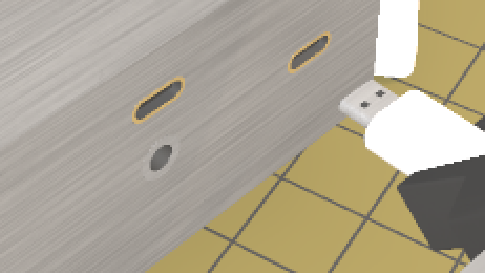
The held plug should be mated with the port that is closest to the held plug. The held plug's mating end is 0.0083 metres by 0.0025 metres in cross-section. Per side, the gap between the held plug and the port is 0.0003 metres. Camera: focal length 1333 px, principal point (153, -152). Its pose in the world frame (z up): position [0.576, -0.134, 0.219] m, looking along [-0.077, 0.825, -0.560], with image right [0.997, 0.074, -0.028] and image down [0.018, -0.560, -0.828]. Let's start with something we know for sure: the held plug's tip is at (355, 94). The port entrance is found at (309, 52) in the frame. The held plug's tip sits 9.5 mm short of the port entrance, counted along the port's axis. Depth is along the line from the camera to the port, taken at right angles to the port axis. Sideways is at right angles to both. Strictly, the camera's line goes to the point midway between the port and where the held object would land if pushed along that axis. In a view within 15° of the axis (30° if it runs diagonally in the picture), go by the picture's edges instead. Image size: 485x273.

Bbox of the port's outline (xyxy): [290, 35, 327, 69]
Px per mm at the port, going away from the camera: 3.0
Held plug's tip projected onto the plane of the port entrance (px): (309, 63)
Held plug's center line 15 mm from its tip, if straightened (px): (433, 146)
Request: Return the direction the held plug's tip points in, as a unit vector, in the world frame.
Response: [-0.73, 0.69, -0.01]
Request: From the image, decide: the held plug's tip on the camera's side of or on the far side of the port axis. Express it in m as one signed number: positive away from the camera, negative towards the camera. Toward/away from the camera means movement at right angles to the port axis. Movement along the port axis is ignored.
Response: 0.0021
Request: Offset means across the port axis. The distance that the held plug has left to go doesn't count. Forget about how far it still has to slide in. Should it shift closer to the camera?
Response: Yes
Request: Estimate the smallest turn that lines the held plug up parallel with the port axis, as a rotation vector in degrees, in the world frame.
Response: [0, 0, 0]
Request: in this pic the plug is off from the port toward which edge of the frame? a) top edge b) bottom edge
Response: b
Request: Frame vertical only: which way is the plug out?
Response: Toward the bottom
